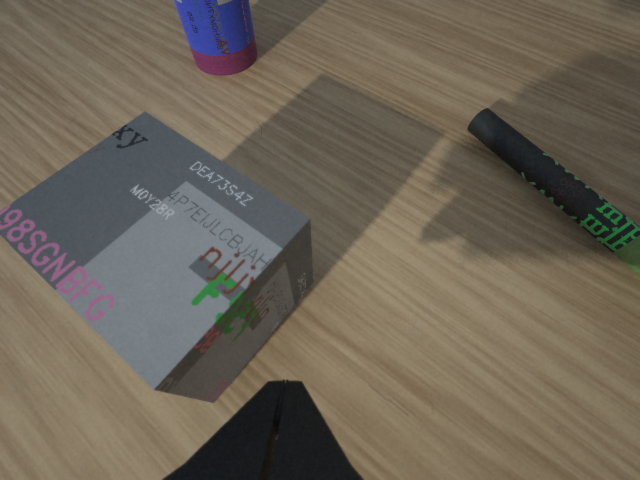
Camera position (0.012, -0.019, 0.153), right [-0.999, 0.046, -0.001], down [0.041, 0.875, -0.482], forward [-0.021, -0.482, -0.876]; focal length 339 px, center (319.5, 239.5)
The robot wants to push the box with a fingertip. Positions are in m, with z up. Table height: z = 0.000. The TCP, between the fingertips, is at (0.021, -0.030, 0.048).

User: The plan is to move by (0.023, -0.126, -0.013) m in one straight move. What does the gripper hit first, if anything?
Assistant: The box

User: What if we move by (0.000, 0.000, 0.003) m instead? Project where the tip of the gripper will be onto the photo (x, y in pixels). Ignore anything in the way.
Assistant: (284, 385)

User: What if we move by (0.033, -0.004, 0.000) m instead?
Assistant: (172, 378)

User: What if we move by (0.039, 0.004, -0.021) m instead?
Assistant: (173, 413)

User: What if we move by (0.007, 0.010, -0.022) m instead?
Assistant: (269, 427)

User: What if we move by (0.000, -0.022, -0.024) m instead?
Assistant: (290, 330)

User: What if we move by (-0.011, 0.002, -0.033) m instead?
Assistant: (322, 399)

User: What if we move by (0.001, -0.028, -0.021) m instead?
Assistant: (287, 311)
